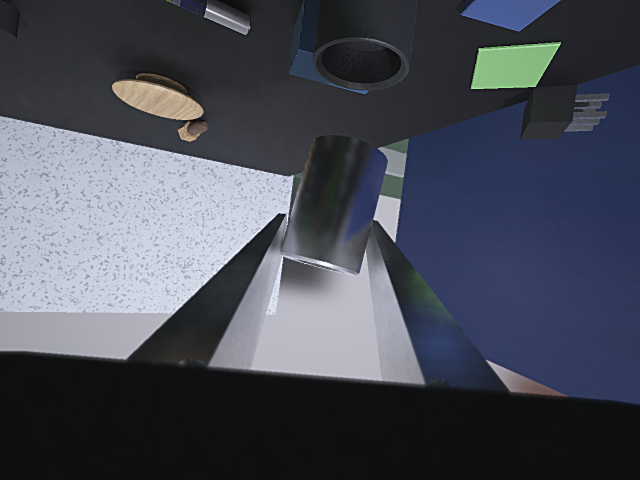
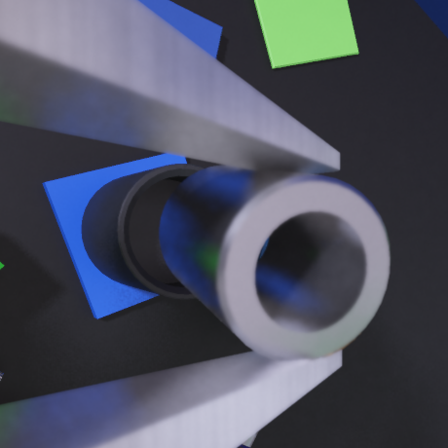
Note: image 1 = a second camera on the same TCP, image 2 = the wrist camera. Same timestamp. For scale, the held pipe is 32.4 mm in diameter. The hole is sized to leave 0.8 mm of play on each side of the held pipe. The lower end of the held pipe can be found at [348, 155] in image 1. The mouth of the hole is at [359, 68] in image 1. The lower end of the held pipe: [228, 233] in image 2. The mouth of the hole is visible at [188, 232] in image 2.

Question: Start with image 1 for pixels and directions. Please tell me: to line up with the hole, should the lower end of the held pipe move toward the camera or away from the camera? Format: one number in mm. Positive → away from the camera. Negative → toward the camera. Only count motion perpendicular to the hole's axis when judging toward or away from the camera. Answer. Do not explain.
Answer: 5
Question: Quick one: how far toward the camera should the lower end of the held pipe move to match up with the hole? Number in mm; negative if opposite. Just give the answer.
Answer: -5
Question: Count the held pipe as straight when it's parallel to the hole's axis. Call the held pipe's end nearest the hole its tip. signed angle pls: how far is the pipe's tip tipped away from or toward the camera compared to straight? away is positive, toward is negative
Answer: +8°
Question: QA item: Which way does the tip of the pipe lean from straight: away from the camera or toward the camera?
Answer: The tip leans 8° away from the camera.
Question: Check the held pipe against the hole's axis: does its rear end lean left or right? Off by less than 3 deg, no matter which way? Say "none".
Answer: Left
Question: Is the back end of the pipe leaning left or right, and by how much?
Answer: Left, 8°
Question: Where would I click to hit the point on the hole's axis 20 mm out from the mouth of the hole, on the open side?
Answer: [353, 115]
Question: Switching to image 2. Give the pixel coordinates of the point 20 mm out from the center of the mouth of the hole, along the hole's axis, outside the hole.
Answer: [216, 232]
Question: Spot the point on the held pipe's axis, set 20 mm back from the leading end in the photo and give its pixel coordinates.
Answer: [257, 246]
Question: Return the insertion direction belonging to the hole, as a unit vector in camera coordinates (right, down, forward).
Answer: [-0.60, -0.07, 0.80]
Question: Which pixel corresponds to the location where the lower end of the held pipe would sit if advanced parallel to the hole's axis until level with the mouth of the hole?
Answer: [172, 232]
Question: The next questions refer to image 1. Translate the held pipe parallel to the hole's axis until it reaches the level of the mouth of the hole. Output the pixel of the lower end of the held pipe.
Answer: [361, 62]
